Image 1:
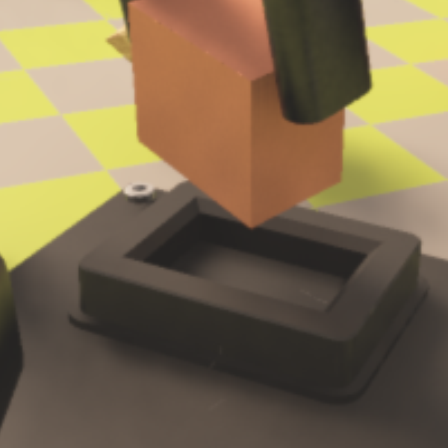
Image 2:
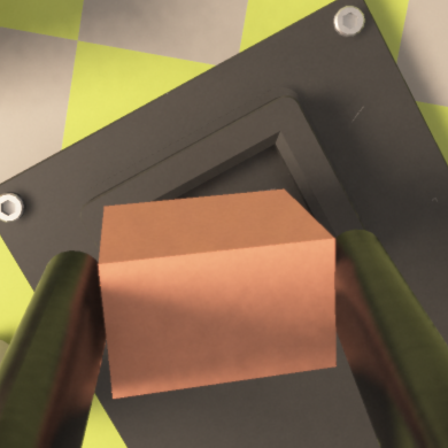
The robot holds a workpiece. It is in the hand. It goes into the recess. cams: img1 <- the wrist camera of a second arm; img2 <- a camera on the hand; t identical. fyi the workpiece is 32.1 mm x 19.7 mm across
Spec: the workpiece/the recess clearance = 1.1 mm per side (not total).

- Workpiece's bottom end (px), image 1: (237,160)
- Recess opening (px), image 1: (256,249)
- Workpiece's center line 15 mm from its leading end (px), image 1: (236,87)
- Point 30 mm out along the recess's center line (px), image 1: (261,91)
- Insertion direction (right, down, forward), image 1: [-0.06, 0.93, 0.36]
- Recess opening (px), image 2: (228,231)
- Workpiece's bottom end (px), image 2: (199,249)
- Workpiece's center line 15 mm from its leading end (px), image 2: (211,282)
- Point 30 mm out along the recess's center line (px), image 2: (235,267)
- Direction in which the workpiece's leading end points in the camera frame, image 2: [-0.17, -0.22, 0.96]
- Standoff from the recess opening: 15 mm
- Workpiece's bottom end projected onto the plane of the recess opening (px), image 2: (200,233)
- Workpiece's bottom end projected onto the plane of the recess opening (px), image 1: (235,236)

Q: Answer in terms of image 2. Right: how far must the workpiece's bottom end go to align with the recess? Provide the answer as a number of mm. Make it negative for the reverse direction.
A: 6

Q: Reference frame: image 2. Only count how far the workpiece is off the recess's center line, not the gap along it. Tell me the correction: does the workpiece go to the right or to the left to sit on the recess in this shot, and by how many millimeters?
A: To the right, 6 millimeters

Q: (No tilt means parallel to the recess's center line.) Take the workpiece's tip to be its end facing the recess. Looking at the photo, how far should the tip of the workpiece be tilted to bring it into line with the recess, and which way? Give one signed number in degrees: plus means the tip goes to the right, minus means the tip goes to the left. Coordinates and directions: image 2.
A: 7°

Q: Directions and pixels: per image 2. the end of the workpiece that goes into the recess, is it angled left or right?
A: left

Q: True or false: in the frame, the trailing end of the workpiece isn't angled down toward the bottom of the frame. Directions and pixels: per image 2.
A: False

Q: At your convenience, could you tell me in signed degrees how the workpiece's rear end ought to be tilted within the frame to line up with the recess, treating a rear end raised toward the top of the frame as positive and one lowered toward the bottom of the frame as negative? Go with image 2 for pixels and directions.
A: +7°

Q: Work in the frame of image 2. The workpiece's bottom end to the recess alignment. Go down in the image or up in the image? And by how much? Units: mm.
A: 1 mm up

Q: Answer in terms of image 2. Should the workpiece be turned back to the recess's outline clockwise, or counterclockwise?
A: counterclockwise

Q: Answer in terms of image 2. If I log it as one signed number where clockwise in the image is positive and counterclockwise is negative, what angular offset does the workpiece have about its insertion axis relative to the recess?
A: 25°
